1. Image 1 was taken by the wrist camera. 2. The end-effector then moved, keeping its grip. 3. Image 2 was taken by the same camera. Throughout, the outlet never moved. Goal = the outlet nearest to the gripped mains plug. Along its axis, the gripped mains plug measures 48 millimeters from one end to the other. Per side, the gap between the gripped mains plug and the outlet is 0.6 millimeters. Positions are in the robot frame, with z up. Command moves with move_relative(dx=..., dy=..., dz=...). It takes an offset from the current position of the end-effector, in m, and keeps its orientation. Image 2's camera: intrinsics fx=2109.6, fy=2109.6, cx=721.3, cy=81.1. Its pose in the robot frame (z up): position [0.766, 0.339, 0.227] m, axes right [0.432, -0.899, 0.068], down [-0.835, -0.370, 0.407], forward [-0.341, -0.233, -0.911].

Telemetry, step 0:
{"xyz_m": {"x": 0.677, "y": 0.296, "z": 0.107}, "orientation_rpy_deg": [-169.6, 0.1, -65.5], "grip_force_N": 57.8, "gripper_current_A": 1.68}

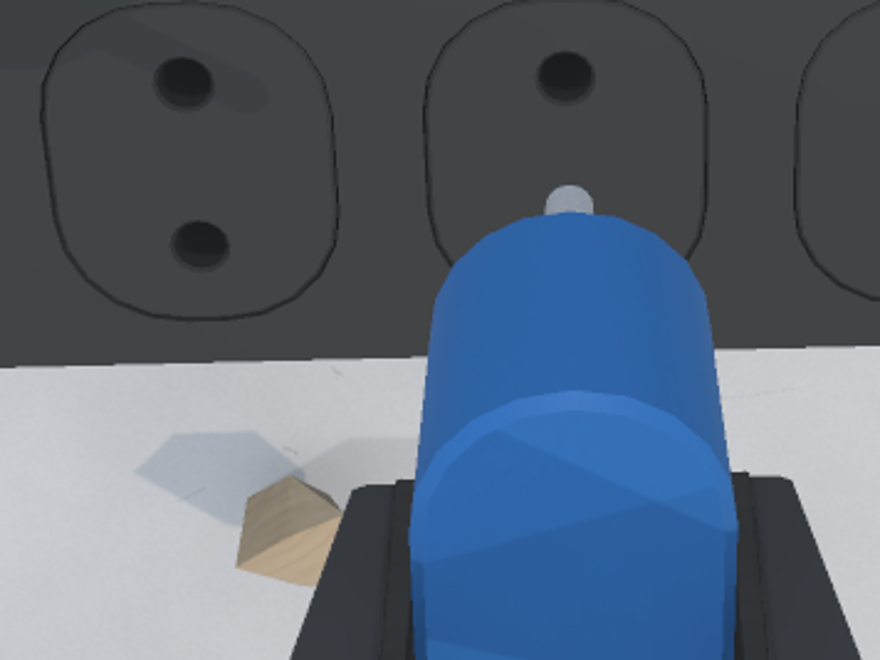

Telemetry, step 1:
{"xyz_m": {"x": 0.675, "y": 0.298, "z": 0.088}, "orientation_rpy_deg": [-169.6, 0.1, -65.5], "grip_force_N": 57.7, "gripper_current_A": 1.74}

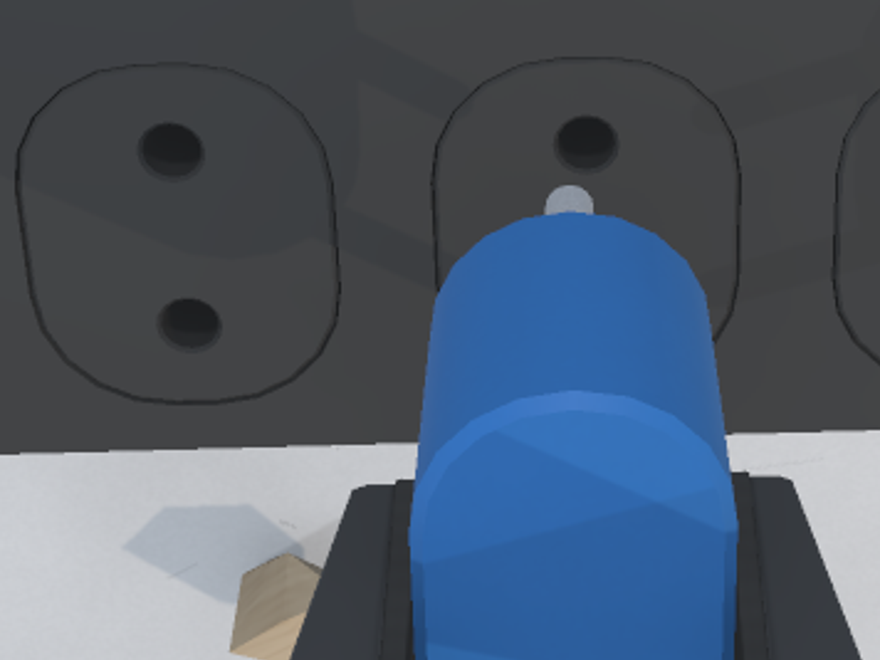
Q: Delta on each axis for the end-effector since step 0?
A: {"x": -0.002, "y": 0.002, "z": -0.019}
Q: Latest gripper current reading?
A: 1.74 A
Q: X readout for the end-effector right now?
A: 0.675
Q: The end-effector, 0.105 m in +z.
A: move_relative(dx=0.000, dy=0.000, dz=0.105)
